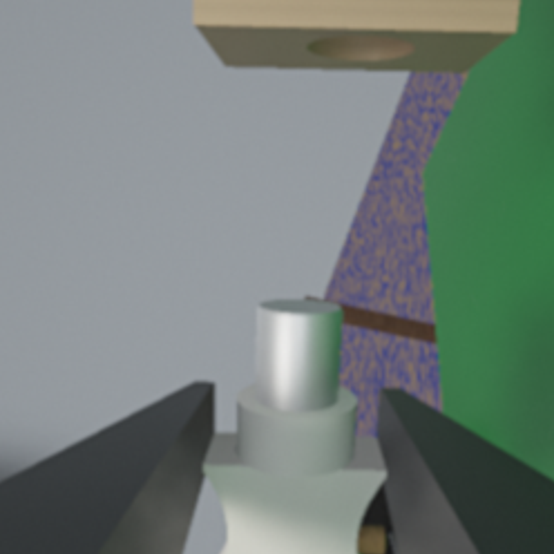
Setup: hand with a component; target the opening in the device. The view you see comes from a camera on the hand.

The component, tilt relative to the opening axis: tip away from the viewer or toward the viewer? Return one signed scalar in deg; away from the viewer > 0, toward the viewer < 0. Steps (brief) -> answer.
If it were straight, the component would be seen about 100° from end-on
It's seen about 100° from end-on
Its tail end leans 100 - 100 = 0°
Answer: 0
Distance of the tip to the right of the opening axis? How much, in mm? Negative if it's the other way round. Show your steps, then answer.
Tip at [299, 305], opening at [360, 48]
Gap along the axis ≈ 51.5 mm
Pushed straight in, it lands at [308, 47]
Its miss has a component of 52.0 px to the left
Scale that way ≈ 5.1 px/mm
Offset = 52.0 / 5.1 = 10.2 mm
Answer: -10.2
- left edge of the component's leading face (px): [259, 304]
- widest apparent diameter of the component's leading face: 82 px
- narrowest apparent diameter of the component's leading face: 15 px
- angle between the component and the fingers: 90 degrees
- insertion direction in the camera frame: [0.03, -0.97, -0.25]
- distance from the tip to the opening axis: 10.2 mm
